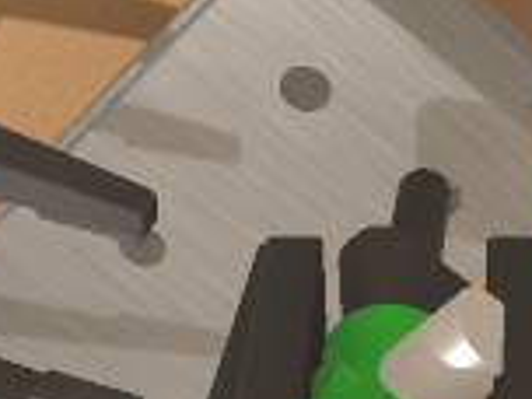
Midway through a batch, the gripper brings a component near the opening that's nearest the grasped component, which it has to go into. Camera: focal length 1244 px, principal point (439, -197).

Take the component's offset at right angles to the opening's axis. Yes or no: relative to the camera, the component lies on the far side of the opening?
No

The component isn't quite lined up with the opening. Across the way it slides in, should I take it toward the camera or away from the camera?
away

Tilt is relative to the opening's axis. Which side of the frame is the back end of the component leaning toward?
Right

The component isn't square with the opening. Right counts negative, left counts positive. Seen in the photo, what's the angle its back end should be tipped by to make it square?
2°

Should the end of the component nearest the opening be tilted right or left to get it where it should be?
right

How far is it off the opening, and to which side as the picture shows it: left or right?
2 mm to the left
